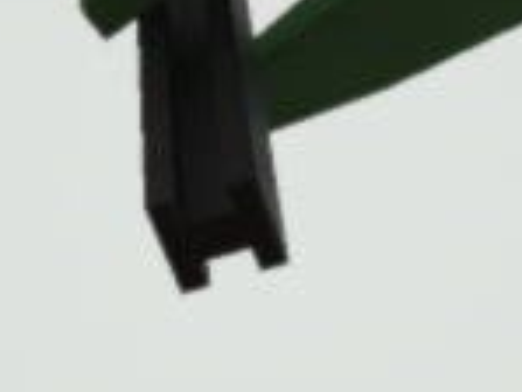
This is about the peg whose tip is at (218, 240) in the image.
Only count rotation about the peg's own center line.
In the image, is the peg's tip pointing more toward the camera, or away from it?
toward
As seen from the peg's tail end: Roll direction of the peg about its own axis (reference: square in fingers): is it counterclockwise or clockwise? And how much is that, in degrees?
counterclockwise, 17°
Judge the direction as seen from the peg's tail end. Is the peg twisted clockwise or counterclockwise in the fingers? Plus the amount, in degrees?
counterclockwise, 17°
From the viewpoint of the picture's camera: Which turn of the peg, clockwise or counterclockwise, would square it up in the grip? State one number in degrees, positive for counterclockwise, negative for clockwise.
17
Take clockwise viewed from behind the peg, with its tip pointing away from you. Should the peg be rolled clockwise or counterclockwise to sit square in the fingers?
clockwise
